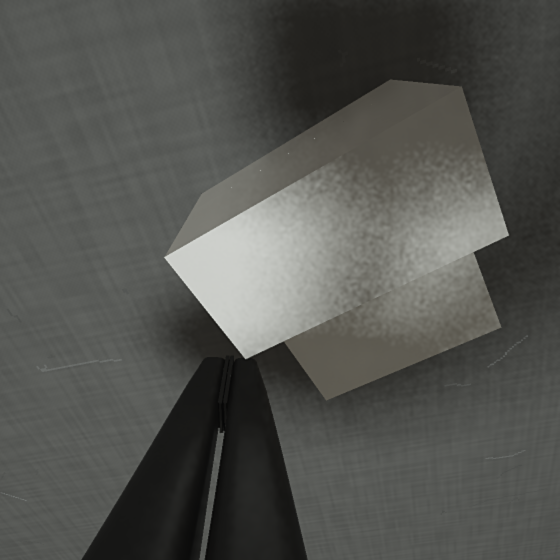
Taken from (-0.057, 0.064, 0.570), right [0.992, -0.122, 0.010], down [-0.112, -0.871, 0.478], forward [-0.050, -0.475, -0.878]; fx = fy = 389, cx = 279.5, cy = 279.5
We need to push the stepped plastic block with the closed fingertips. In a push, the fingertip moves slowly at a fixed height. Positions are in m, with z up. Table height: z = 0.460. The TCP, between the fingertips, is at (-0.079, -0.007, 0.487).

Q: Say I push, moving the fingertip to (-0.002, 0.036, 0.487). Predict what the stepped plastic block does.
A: It slides along with almost no turn.
